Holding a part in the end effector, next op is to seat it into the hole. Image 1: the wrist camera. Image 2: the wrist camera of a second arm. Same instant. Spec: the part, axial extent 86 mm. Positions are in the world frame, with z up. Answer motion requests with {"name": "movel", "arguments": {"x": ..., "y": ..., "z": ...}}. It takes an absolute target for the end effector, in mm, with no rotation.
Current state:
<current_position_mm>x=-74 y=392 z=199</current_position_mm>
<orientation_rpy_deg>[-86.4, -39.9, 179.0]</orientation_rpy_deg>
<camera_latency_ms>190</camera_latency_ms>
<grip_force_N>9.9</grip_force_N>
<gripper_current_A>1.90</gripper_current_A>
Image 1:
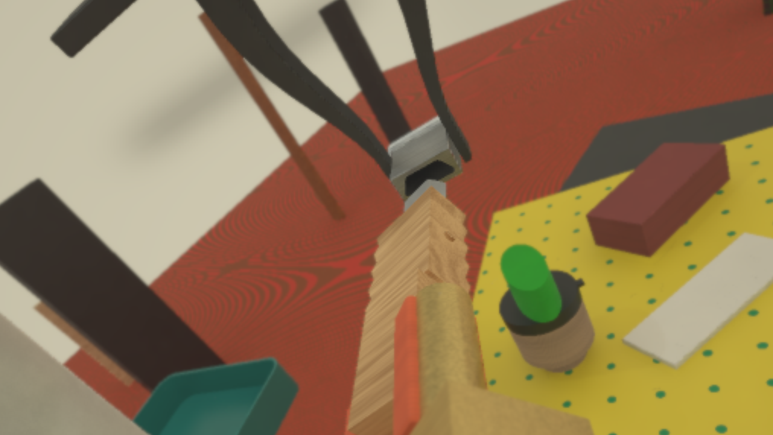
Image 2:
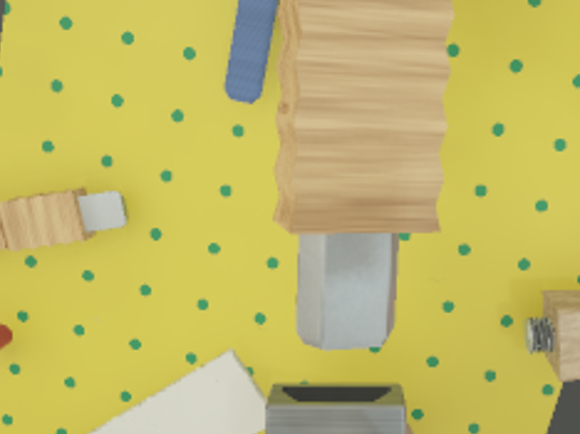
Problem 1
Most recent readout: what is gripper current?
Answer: 1.90 A
